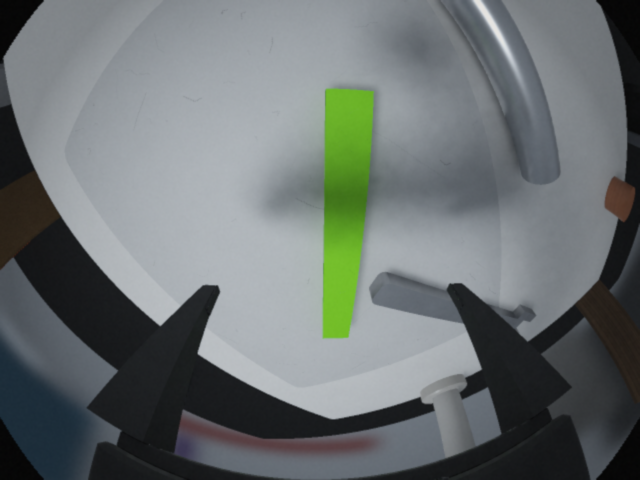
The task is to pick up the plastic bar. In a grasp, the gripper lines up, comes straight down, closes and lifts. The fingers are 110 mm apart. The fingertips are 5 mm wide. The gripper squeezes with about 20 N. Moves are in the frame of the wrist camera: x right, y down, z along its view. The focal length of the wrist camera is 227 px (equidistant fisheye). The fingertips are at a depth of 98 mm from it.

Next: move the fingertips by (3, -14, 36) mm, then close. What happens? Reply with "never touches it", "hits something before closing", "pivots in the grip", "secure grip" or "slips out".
never touches it

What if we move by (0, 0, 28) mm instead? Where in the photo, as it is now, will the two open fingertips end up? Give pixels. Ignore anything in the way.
(239, 278) and (424, 277)

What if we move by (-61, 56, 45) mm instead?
(181, 340) and (322, 353)
